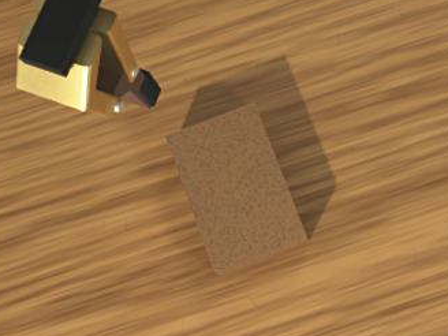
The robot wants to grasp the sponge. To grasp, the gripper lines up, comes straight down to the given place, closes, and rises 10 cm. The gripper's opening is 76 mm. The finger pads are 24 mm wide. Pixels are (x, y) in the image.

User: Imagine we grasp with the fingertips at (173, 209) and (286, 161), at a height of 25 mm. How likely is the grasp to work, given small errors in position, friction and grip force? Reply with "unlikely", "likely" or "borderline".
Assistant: borderline
